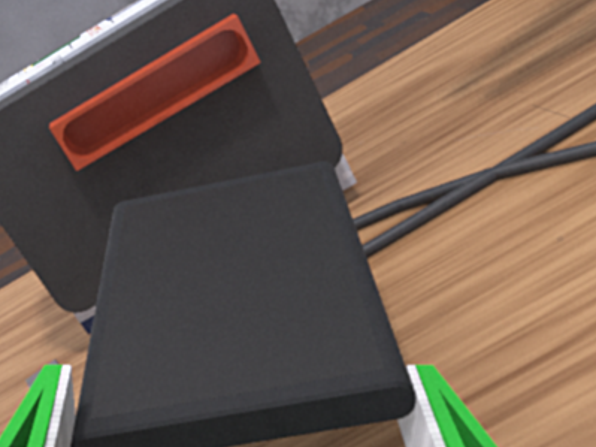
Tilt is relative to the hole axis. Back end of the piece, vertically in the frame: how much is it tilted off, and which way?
8.0°, down

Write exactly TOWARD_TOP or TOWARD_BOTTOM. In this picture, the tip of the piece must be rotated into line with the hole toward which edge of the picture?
TOWARD_BOTTOM

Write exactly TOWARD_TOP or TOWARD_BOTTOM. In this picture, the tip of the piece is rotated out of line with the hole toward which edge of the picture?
TOWARD_TOP

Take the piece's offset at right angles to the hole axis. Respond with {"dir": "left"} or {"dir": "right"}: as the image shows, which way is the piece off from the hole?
{"dir": "right"}

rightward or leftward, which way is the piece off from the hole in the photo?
rightward

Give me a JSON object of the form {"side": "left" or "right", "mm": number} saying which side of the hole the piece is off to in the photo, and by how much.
{"side": "right", "mm": 15.0}

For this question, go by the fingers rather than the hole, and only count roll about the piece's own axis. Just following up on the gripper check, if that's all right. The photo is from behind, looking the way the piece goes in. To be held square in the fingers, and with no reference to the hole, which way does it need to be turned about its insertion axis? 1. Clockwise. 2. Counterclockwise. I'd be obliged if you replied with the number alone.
1

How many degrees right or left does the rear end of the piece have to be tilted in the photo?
7.4° right.

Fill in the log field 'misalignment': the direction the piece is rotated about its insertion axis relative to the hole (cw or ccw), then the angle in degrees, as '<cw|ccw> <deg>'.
cw 16.2

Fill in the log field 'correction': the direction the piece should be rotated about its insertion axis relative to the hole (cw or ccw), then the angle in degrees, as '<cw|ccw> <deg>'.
ccw 16.2

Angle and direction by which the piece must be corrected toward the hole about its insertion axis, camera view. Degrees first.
16.2° counterclockwise

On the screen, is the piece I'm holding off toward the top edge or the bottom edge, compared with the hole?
bottom

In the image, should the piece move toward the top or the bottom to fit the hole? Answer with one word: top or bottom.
top

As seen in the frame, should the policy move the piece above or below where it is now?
Above
